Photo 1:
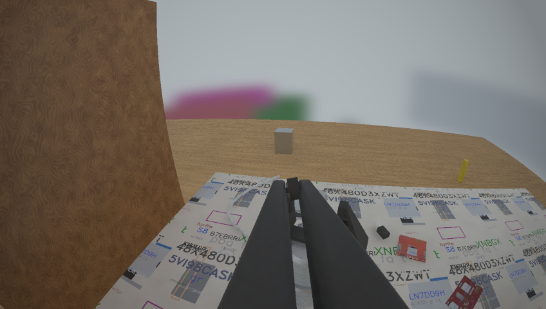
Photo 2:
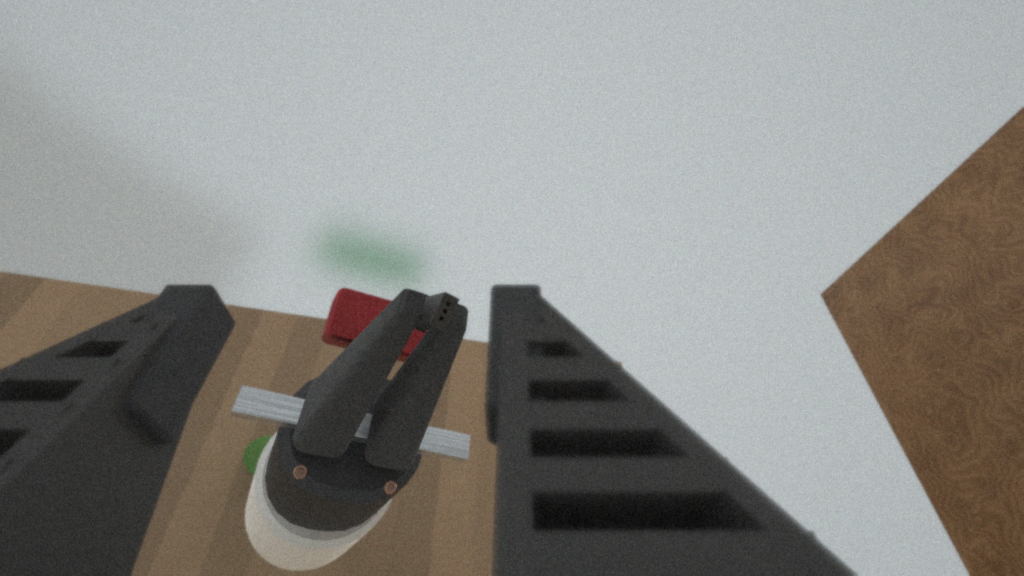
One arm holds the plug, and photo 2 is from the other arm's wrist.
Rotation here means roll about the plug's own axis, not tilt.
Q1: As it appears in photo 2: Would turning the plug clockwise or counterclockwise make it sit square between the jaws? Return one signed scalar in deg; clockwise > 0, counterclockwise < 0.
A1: -9.2
